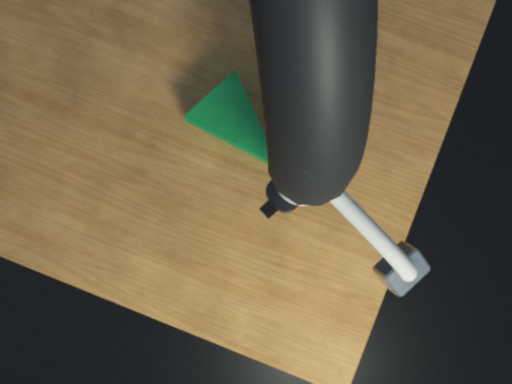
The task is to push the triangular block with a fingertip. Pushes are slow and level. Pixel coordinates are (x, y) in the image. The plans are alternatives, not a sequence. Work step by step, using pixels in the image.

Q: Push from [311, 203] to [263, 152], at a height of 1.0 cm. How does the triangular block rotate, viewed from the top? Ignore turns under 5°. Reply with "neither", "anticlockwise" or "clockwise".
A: Center of mass: [233, 119]
The line of the push goes through the center of mass.
That leaves almost no lever to turn it.
Answer: neither

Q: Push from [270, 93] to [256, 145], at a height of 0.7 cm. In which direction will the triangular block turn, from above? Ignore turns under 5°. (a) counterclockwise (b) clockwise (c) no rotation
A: Center of mass: [233, 119]
Looking along the push, its line passes 2.9 cm left of the center of mass.
Pushing on the left turns it clockwise.
Answer: b

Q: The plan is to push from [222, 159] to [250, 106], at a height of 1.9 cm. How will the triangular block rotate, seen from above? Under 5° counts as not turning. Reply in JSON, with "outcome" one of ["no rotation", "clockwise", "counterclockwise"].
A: Center of mass: [233, 119]
Looking along the push, its line passes 1.0 cm right of the center of mass.
Pushing on the right turns it counterclockwise.
Answer: {"outcome": "counterclockwise"}

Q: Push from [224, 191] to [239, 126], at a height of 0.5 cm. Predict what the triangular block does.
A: Center of mass: [233, 119]
Looking along the push, its line passes 0.8 cm right of the center of mass.
Pushing on the right turns it counterclockwise.
Answer: It slides, and turns counterclockwise by about 30° (seen from above).

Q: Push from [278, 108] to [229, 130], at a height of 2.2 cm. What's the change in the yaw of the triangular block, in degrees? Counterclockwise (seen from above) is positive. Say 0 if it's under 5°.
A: Center of mass: [233, 119]
Looking along the push, its line passes 1.0 cm left of the center of mass.
Pushing on the left turns it clockwise.
Answer: -39

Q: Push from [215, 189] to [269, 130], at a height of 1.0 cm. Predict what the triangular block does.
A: Center of mass: [233, 119]
Looking along the push, its line passes 3.3 cm right of the center of mass.
Pushing on the right turns it counterclockwise.
Answer: It slides, and turns counterclockwise by about 45° (seen from above).

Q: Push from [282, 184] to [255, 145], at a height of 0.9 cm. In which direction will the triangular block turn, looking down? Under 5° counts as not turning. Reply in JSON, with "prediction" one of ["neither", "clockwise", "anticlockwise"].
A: Center of mass: [233, 119]
Looking along the push, its line passes 0.4 cm right of the center of mass.
The fingertip meets that side 62° from head-on, so it slides along it, and the force ends up right of the center of mass.
That turns it counterclockwise.
Answer: {"prediction": "anticlockwise"}

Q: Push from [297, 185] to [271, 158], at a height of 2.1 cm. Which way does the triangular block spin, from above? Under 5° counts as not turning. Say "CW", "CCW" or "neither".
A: Center of mass: [233, 119]
The line of the push goes through the center of mass.
That leaves almost no lever to turn it.
Answer: neither
